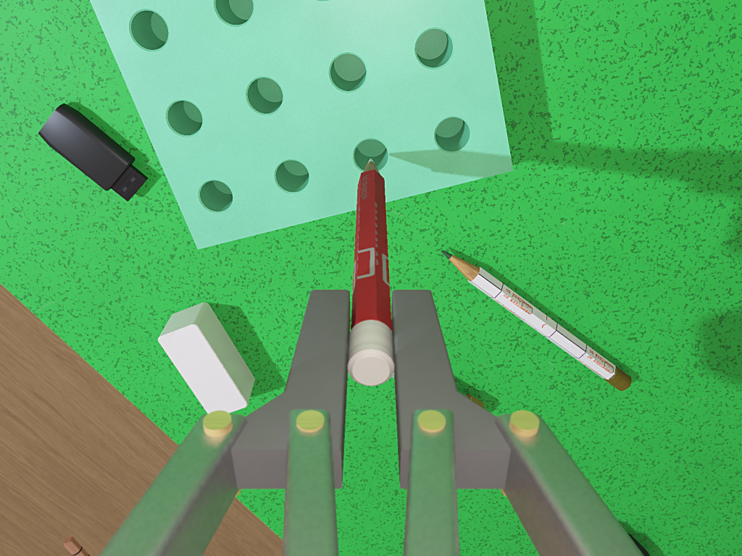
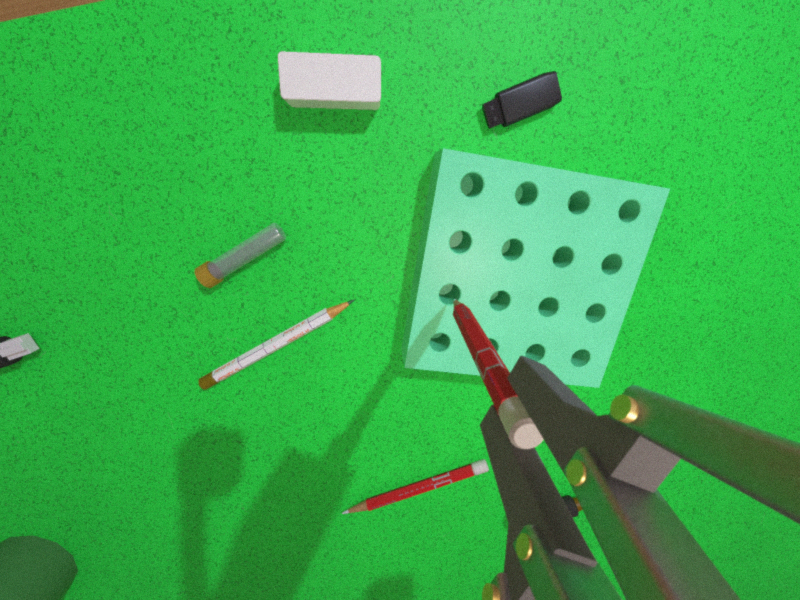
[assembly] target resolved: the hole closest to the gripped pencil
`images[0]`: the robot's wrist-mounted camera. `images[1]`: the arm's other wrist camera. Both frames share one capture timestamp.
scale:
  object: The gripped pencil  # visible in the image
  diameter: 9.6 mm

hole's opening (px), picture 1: [371, 156]
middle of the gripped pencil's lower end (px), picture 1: [370, 159]
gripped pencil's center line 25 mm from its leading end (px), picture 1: [370, 185]
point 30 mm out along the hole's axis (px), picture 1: [370, 180]
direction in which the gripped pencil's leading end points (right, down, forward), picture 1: [0.00, -0.51, 0.86]
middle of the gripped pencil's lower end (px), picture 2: [454, 299]
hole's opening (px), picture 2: [449, 294]
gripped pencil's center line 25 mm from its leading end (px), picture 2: [462, 313]
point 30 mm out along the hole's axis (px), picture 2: [461, 311]
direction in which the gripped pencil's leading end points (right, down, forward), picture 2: [-0.01, -0.29, 0.96]
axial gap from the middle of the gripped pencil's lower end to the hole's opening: 8.6 mm
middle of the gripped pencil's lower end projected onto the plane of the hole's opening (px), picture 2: [451, 295]
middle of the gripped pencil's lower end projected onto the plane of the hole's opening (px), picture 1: [371, 153]
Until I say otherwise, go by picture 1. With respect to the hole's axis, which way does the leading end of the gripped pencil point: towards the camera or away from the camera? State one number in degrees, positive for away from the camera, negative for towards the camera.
-4
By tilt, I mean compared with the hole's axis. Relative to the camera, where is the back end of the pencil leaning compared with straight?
Away from the camera
